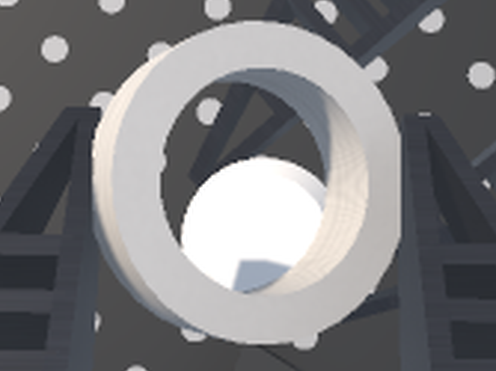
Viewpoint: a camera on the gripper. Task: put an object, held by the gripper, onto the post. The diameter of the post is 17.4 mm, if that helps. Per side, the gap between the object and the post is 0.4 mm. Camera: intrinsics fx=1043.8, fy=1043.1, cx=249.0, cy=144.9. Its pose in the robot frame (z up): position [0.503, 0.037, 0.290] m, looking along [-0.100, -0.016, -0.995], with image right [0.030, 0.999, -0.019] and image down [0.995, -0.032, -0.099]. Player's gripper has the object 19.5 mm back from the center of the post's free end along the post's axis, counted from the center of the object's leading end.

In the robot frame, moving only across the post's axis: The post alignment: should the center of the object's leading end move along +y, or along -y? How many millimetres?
3 mm +y
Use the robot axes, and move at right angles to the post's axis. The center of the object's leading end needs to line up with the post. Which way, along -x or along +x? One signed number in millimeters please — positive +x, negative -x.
+4
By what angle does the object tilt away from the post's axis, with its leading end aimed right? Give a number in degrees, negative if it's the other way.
-22
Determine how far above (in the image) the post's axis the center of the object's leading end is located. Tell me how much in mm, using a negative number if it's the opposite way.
+4
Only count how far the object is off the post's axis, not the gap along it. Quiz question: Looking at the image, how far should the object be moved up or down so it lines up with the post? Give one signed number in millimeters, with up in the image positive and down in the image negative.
-4 mm
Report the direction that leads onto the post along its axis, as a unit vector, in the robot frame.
[0.04, -0.04, -1.00]
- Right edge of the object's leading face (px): [362, 188]
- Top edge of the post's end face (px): [264, 174]
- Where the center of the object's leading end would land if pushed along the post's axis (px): [232, 204]
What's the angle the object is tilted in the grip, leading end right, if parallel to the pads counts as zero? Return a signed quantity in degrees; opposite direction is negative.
-22
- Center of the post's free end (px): [264, 238]
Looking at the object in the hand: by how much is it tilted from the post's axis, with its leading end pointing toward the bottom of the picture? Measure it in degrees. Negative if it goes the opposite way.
-3
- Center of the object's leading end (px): [232, 185]
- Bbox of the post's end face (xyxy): [200, 174, 328, 303]
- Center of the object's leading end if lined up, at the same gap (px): [271, 226]
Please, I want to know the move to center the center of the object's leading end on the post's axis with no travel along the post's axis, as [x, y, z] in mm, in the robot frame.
[3.7, 3.2, 0.0]
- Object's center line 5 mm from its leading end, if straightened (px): [232, 179]
